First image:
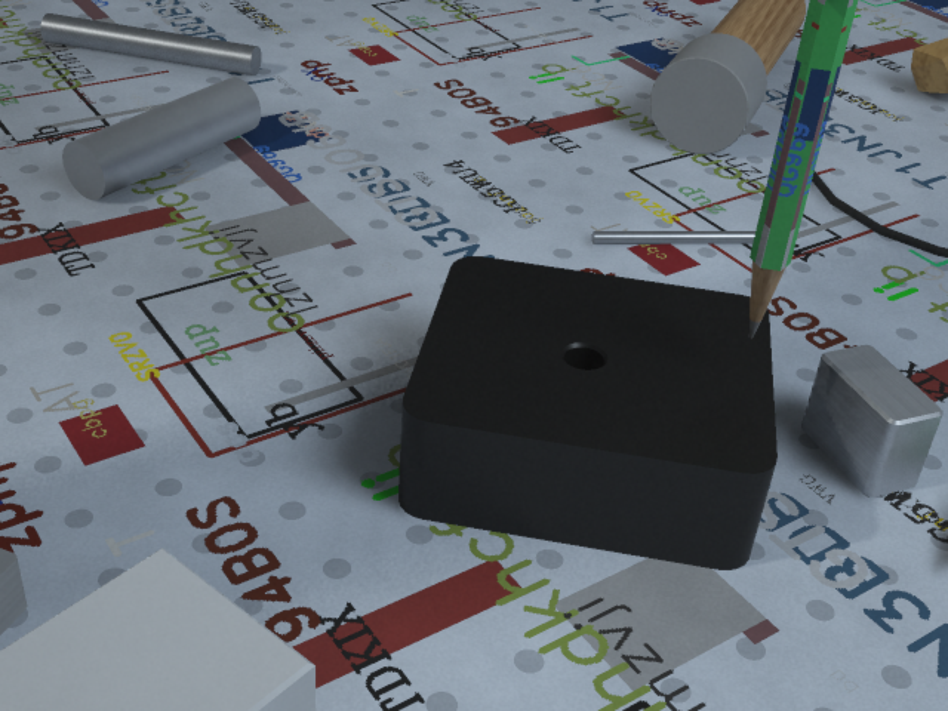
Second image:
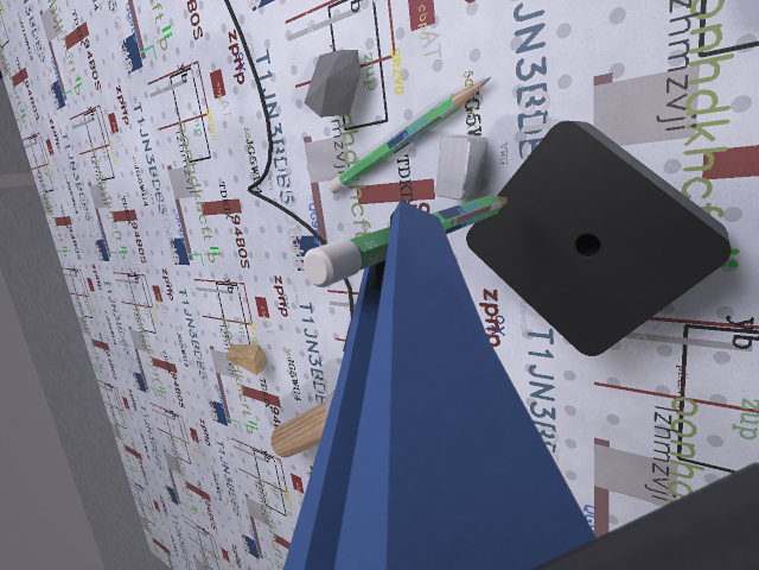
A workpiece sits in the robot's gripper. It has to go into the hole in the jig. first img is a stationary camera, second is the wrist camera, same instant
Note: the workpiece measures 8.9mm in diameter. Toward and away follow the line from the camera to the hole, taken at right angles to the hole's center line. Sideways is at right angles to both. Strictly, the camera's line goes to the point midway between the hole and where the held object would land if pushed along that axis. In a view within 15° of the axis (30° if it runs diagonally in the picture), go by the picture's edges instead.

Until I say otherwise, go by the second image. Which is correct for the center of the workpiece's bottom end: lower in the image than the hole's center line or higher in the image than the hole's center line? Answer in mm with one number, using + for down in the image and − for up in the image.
-34.3
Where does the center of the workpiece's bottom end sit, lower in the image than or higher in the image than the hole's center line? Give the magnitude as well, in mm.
higher, 34.3 mm
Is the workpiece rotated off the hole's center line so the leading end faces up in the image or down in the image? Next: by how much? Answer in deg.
0 deg
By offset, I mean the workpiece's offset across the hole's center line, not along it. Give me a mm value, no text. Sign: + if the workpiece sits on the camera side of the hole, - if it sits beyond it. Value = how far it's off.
-13.9
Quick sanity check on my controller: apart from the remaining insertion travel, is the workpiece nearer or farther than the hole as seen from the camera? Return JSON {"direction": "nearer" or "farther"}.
{"direction": "farther"}
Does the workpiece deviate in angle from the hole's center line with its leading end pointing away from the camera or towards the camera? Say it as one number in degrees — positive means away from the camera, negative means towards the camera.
0
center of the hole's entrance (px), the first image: (584, 356)
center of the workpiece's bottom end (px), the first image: (750, 337)
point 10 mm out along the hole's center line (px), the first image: (589, 320)
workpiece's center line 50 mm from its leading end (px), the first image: (800, 136)
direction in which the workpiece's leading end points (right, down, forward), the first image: [-0.07, 0.81, 0.58]
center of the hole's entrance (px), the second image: (587, 245)
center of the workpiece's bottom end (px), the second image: (508, 198)
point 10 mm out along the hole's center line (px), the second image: (582, 251)
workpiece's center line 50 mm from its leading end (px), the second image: (457, 217)
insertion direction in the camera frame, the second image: [0.58, -0.27, 0.77]
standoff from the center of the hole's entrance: 9.6 mm
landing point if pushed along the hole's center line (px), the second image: (515, 196)
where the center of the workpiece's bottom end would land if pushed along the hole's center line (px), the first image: (742, 371)
